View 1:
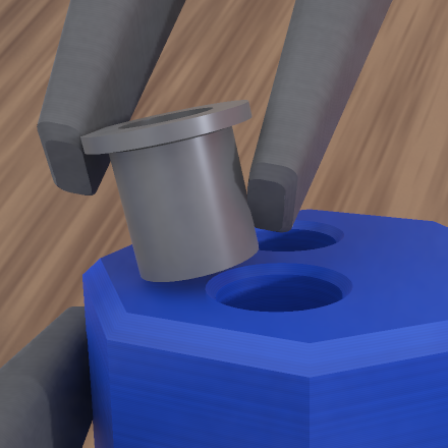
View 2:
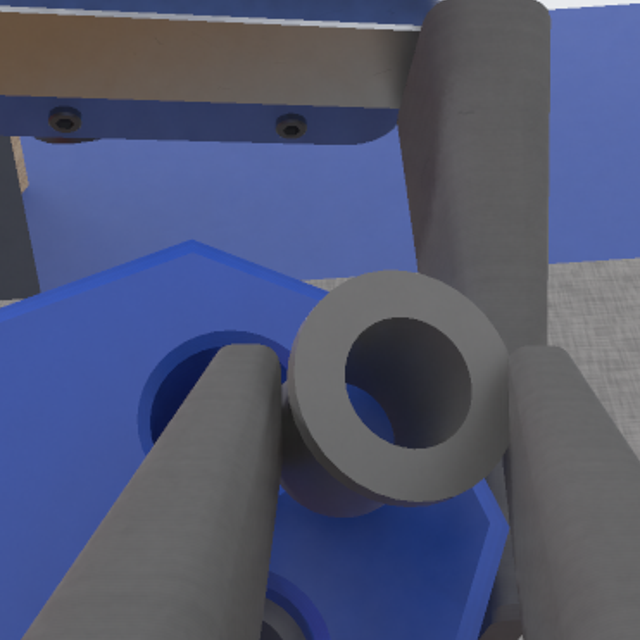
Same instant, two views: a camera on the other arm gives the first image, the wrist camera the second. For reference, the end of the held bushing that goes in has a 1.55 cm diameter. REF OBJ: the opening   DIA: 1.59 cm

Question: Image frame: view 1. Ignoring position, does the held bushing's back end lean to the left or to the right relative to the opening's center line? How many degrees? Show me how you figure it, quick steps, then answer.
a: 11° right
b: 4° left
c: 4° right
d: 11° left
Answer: Leading end at (200, 259)
10 mm back along its center line: (182, 185)
If it were straight, that would be at (197, 183)
The difference has a component of 15.6 px to the left
At about 8.04 px/mm, that's 15.6 / 8.04 = 1.9 mm
Its back end leans asin(1.9 / 10) = 11° that way, so its leading end points to the right
Final answer: d
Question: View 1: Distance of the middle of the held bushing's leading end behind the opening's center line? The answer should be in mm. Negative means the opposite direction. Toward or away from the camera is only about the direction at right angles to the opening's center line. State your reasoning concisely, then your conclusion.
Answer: View 1: leading end at (200, 259), opening at (279, 285)
View 2: leading end at (338, 439), opening at (231, 416)
Let g be the gap along the axis, d the offset away from view 1's camera, and s the offset to the right in view 1
s ≈ -9.9 mm
In view 1 it looks 3.4 mm out along the axis: 0.94 g + 0.33 d + 0.02 s = 3.4
In view 2 it looks -0.1 mm out along the axis: 0.3 g - 0.91 d - 0.3 s = -0.1
Solving: g = 2.4 mm, d = 4.2 mm
Final answer: +4.2
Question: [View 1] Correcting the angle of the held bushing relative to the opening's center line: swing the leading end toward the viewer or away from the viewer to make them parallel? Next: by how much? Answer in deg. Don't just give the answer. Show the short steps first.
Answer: Leading end at (200, 259)
10 mm back along its center line: (182, 185)
If it were straight, that would be at (197, 183)
The difference has a component of 0.5 px away from the viewer
At about 1.66 px/mm, that's 0.5 / 1.66 = 0.3 mm
Its back end leans asin(0.3 / 10) = 2° that way, so its leading end points toward the viewer
Final answer: 2° away
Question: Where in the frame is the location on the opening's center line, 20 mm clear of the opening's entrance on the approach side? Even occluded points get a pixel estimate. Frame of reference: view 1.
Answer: (277, 125)
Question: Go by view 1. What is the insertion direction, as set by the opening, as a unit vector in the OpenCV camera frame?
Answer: [0.00, 0.97, 0.23]
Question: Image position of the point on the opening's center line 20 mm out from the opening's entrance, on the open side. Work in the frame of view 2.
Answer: (246, 348)
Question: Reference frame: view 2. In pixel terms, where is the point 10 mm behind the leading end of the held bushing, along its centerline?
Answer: (374, 410)
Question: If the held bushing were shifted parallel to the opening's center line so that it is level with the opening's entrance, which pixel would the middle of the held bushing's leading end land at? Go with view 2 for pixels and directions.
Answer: (335, 445)
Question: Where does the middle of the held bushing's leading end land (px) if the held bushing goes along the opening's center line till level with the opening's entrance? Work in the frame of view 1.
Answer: (200, 277)
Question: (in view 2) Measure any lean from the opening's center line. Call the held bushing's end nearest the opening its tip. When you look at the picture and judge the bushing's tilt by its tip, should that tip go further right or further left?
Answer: The tip should go further right.
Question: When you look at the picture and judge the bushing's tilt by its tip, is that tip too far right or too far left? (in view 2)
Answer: The tip is too far left.
